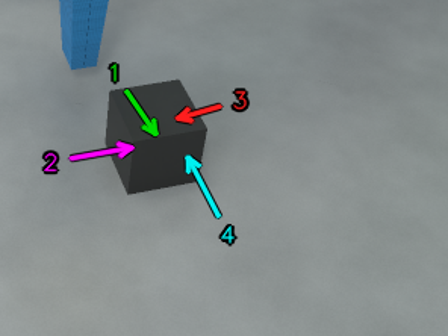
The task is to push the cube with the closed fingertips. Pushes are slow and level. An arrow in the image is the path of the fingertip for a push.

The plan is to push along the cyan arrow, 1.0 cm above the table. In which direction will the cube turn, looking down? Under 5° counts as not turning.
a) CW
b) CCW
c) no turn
b
